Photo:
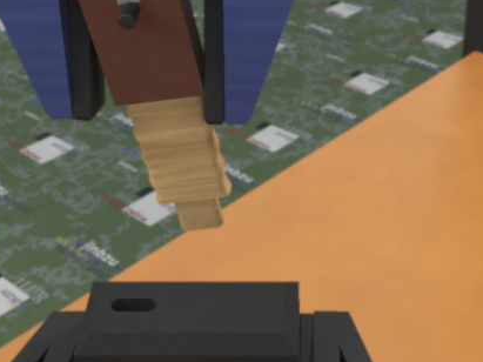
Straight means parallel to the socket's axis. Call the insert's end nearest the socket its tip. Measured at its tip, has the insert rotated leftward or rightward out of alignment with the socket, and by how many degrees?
Rightward, 8°

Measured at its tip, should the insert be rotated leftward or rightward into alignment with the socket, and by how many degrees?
Leftward, 8°

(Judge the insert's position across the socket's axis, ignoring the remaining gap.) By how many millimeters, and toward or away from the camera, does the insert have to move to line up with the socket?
0.8 mm toward the camera.

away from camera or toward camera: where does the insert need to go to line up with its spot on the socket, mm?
toward camera, 0.8 mm

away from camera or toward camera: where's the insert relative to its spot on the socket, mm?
away from camera, 0.8 mm

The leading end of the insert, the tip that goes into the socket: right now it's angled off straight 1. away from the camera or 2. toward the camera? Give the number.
2

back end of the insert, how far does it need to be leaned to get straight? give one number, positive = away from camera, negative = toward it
-3°

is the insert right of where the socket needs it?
yes

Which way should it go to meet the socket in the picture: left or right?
Left
